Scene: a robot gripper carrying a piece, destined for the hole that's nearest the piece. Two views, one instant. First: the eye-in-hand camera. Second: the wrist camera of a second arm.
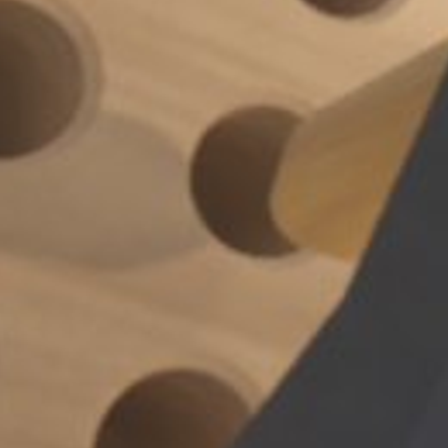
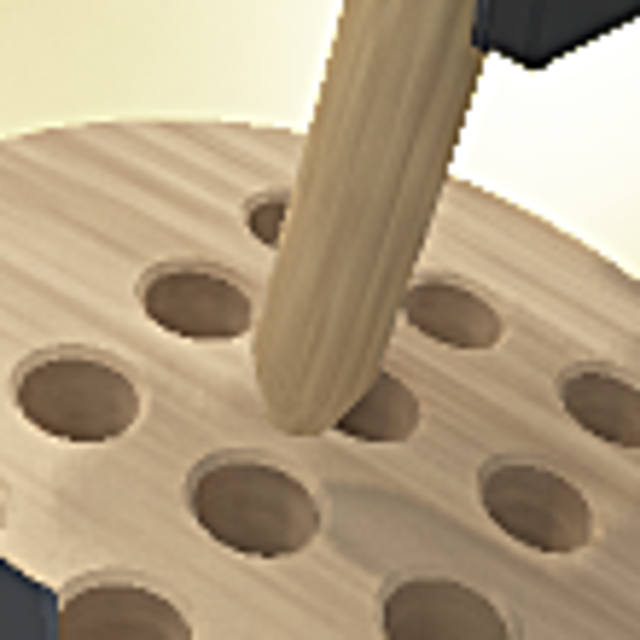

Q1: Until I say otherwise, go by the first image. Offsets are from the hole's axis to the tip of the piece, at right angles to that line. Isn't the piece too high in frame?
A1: No

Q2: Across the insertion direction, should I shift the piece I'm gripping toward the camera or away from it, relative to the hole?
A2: I should shift it away from the camera.

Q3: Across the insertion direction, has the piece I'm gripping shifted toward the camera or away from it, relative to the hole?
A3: It has shifted toward the camera.

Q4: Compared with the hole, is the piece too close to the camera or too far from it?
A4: Too close
